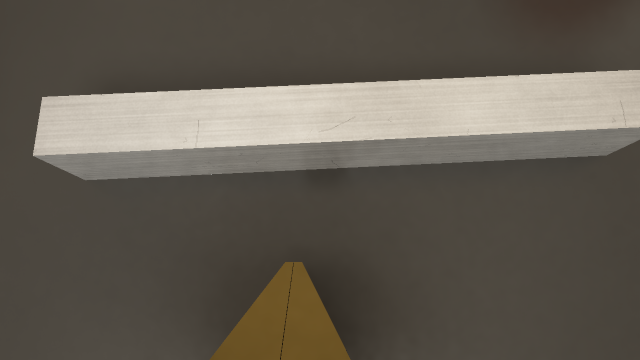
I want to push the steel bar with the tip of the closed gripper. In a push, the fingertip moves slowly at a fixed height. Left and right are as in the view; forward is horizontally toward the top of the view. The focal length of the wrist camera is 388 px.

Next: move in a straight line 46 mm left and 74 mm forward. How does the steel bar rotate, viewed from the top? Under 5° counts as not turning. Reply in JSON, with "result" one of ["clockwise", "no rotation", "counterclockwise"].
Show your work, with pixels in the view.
The push goes from (294, 275) to (189, 95).
In the view, it goes mostly up.
The center of mass is at (348, 128).
The push's line passes left of the center of mass.
Pushing up, left of the center of mass, turns it clockwise.
Answer: {"result": "clockwise"}

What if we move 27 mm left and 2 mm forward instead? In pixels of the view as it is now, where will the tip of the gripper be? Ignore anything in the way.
(221, 268)
